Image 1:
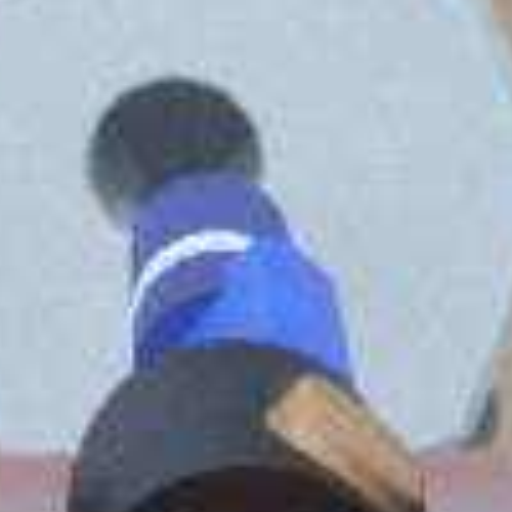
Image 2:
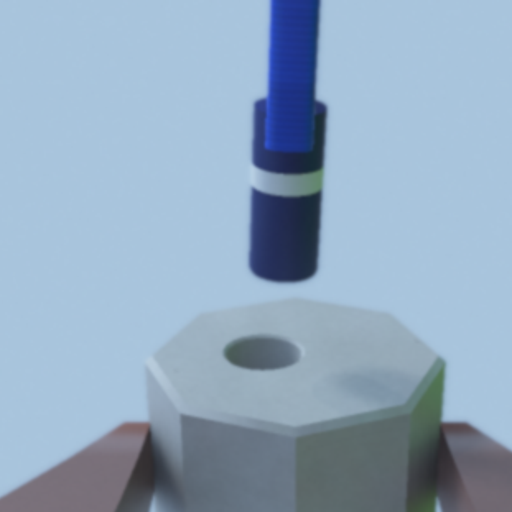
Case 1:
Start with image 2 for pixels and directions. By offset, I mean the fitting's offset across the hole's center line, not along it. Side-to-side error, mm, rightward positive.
2.2 mm

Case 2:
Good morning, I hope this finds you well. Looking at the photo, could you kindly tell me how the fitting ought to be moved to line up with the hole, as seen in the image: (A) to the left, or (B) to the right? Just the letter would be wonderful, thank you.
A

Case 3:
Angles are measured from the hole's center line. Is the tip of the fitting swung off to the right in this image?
No.

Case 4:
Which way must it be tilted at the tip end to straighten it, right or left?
right

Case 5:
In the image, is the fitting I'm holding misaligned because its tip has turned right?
No
